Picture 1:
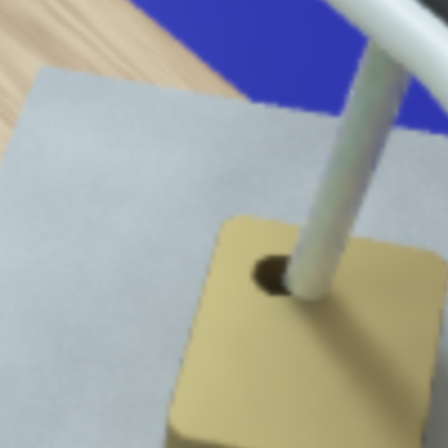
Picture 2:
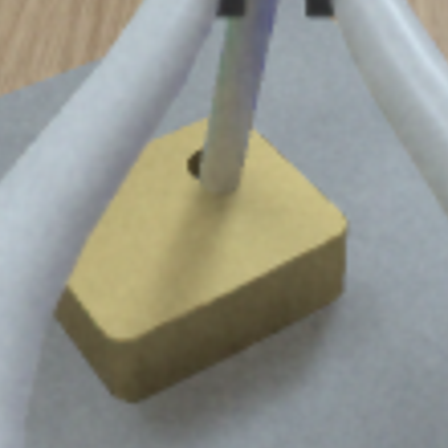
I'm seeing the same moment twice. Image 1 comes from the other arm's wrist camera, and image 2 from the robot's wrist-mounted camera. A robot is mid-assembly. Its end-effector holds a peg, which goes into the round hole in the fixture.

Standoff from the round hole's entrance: 1 mm
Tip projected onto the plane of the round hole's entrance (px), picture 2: (219, 182)
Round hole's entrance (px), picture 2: (211, 164)
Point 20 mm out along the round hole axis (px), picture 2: (207, 66)
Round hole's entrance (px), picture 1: (279, 275)
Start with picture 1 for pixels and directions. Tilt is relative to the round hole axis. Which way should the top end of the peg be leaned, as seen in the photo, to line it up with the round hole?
Left
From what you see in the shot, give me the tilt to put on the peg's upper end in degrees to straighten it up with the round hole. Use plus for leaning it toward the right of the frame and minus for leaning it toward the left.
-6°
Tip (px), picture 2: (219, 179)
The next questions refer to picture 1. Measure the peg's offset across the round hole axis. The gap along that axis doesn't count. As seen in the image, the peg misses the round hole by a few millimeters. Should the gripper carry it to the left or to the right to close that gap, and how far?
To the left, 4 mm
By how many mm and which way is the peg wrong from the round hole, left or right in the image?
4 mm right
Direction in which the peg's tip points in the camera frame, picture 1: [-0.09, 0.62, 0.78]
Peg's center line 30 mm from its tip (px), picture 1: (370, 112)
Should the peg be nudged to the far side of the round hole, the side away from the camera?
Yes
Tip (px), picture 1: (306, 283)
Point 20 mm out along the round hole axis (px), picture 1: (299, 175)
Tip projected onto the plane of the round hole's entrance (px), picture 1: (305, 286)
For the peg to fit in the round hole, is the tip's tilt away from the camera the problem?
No
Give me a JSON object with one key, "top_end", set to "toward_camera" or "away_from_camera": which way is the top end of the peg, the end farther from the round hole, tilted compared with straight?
{"top_end": "away_from_camera"}
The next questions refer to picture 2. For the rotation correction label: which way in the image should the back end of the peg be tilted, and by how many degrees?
Left, 9°
